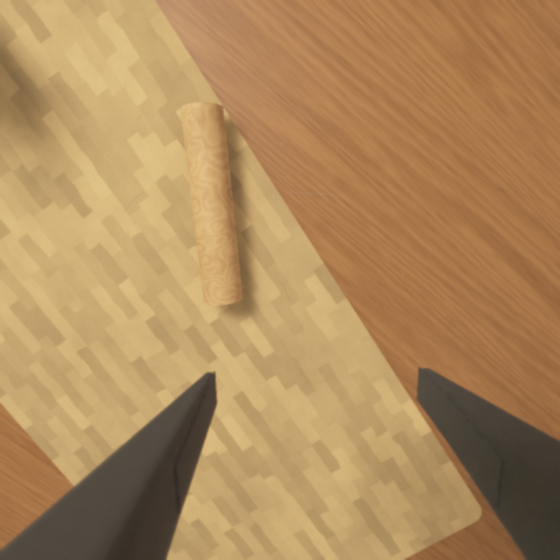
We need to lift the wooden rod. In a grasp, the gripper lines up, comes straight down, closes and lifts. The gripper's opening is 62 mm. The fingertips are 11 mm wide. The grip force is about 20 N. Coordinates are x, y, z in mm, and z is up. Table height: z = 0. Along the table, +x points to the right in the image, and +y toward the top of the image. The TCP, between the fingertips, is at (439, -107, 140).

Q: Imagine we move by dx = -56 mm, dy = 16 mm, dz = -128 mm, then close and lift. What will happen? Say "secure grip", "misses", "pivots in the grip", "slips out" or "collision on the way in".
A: secure grip

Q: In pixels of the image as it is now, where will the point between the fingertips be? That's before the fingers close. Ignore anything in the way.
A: (212, 268)
